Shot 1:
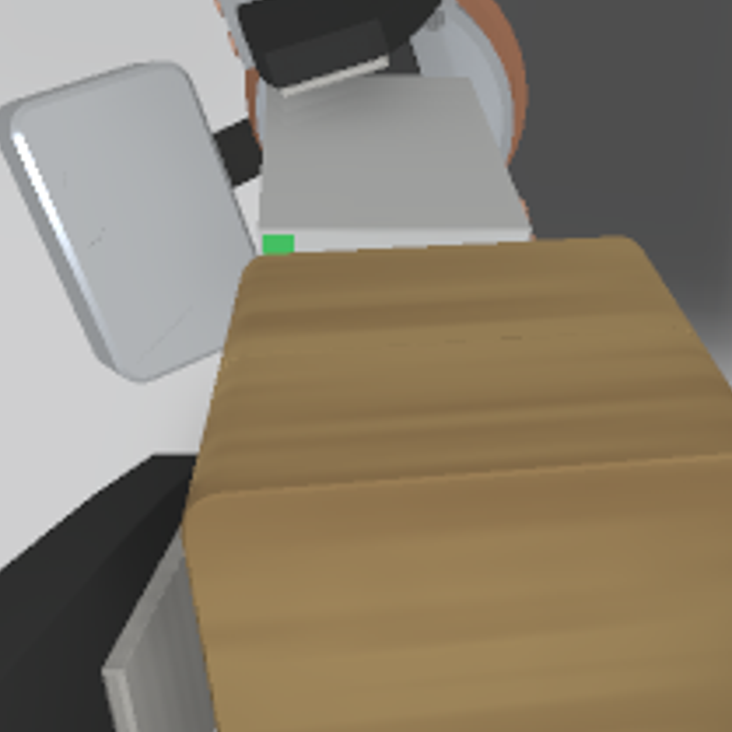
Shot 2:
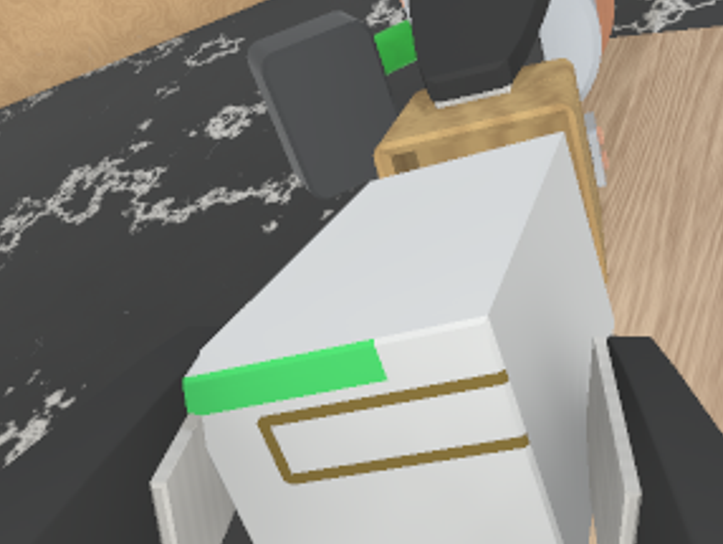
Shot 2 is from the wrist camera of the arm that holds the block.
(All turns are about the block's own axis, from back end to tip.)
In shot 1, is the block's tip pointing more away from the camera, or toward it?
toward
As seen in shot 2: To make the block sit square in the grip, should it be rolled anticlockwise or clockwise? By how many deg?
clockwise, 18°
